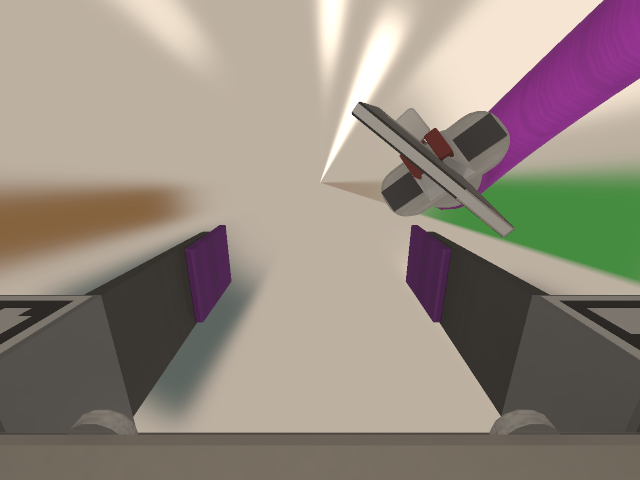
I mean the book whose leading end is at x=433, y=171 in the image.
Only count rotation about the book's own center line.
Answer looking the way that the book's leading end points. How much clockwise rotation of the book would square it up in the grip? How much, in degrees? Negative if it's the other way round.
-13

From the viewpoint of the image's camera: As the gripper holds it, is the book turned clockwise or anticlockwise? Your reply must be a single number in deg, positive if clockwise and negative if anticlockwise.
-13
